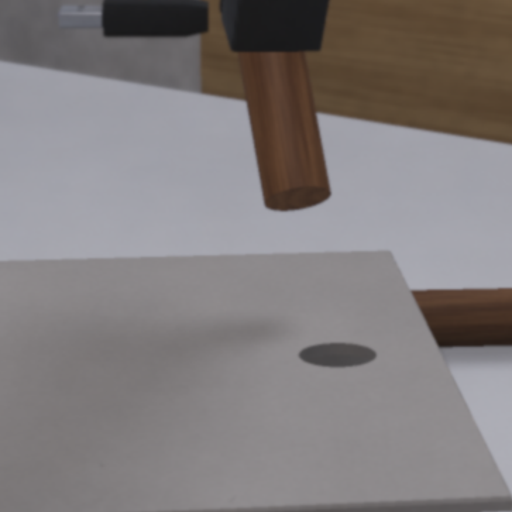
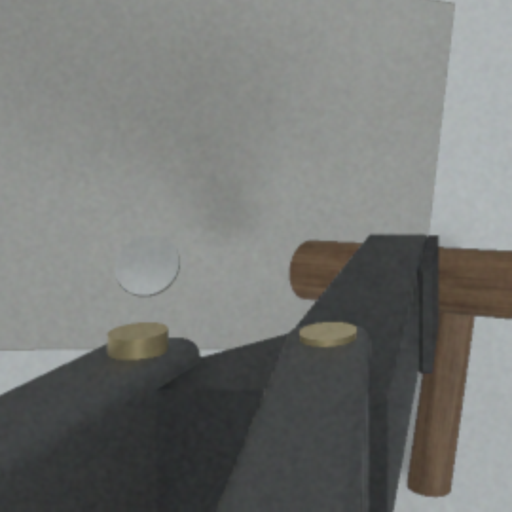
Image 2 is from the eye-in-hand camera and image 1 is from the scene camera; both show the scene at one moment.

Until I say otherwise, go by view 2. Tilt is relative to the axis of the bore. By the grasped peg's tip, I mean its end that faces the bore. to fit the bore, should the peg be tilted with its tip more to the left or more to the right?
right

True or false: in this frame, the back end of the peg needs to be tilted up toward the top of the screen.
False

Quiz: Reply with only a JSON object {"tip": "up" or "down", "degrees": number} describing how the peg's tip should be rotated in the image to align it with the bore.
{"tip": "up", "degrees": 2.6}

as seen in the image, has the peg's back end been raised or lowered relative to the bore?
it's been raised.

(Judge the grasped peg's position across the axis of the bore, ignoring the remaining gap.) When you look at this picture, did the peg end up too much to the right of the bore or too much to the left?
right

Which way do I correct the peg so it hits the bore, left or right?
left

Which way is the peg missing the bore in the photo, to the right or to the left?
It's missing it to the right.
